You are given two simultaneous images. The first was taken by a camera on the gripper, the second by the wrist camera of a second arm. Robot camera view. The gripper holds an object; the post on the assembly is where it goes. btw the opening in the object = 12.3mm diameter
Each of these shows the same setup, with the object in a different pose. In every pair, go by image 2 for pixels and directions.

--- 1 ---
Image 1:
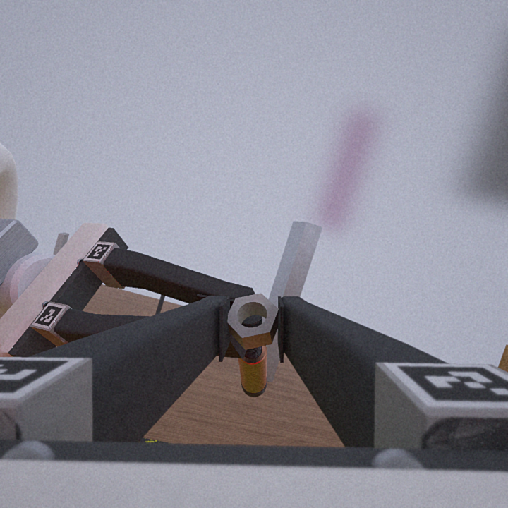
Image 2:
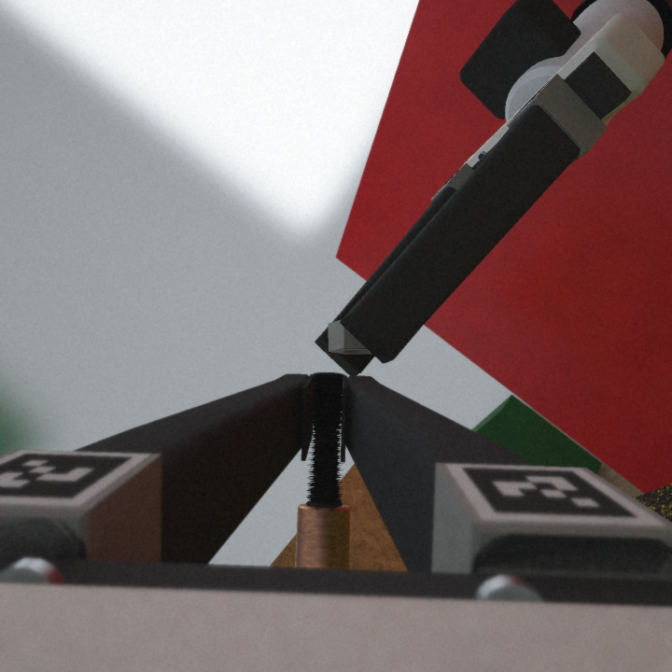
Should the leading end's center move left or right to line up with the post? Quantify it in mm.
10.4 mm left
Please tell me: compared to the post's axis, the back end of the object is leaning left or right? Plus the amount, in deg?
2° left
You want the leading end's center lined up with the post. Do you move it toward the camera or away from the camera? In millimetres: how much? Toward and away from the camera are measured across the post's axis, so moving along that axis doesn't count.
6.6 mm toward
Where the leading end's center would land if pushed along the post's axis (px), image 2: (359, 378)
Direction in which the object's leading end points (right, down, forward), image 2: [0.01, 0.99, -0.12]
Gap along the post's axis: 9.8 mm

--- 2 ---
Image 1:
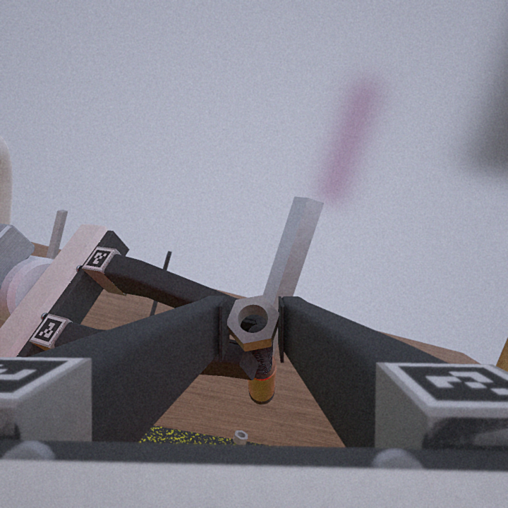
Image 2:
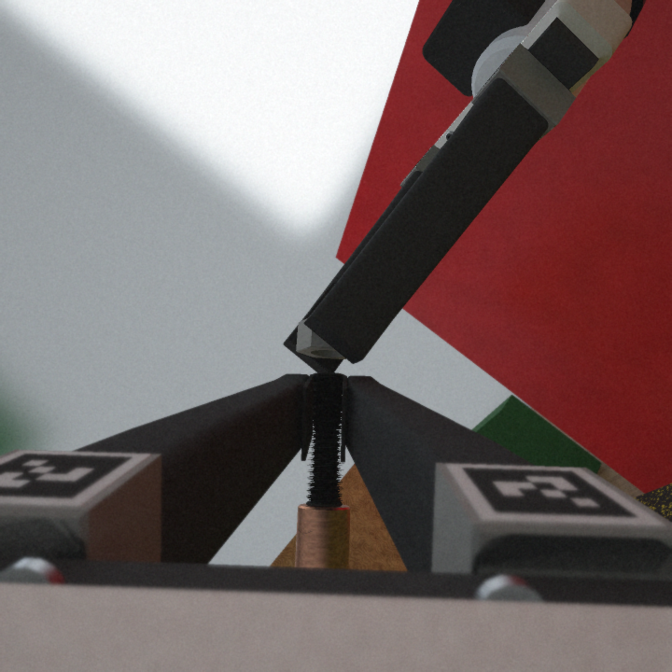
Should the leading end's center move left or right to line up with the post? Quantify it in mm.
0.2 mm right
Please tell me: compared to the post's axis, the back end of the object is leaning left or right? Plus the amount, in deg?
2° right
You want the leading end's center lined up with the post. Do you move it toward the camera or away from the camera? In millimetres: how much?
2.8 mm away
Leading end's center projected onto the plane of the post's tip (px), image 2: (328, 373)
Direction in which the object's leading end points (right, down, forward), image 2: [-0.06, 0.98, -0.21]
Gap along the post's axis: 6.7 mm

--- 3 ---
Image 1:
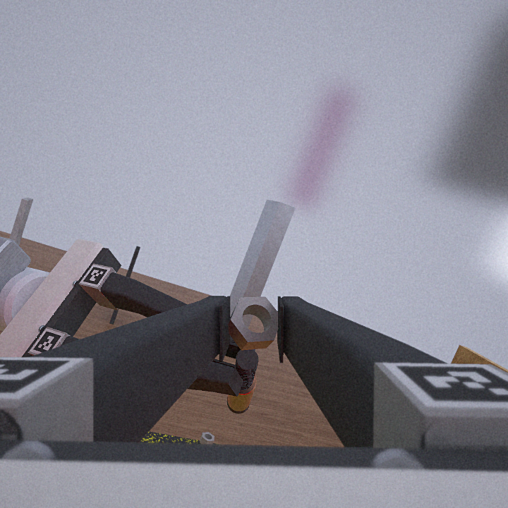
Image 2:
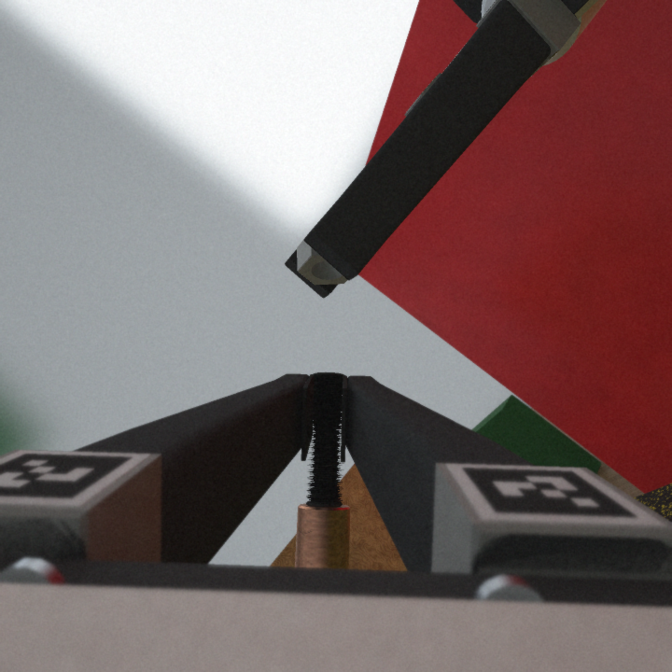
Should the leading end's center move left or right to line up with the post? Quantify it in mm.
1.3 mm right
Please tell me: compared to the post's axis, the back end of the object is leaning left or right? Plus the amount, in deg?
4° left
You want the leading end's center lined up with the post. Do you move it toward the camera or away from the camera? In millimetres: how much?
1.7 mm away
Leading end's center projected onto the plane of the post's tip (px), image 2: (324, 373)
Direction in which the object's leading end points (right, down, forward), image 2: [0.04, 0.91, -0.42]
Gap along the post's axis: 36.7 mm

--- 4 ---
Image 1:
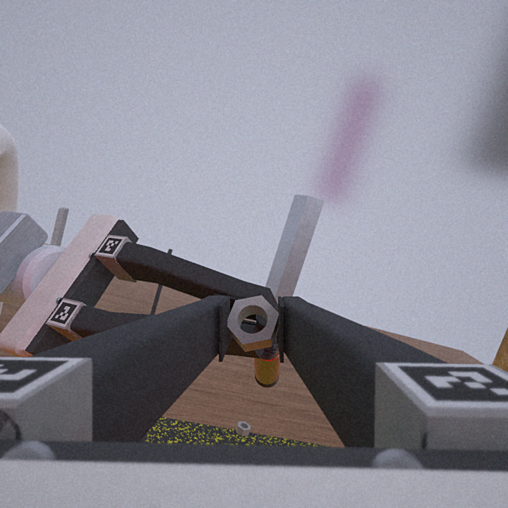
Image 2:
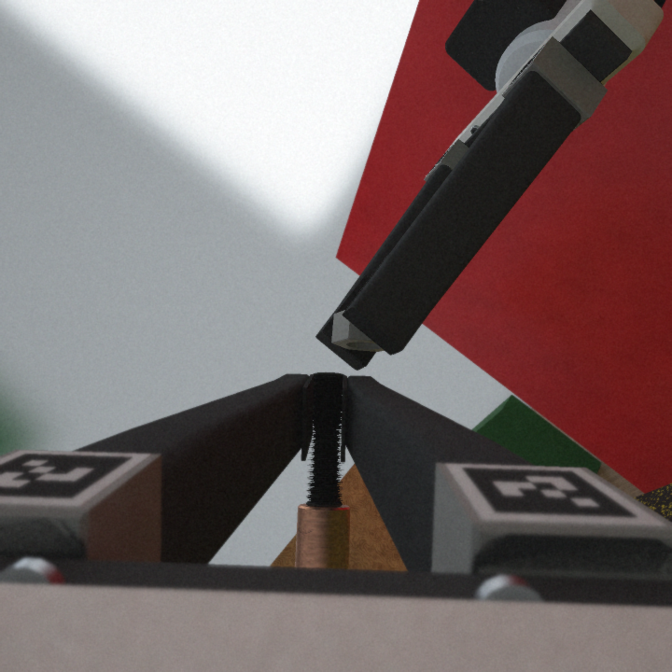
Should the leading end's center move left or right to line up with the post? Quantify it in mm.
11.7 mm left
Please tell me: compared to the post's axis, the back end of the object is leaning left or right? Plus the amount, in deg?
3° right
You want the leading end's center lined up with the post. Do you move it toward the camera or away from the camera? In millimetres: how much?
2.4 mm away
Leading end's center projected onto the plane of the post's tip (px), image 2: (363, 374)
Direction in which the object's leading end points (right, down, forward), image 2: [-0.08, 0.98, -0.19]
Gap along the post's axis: 9.8 mm
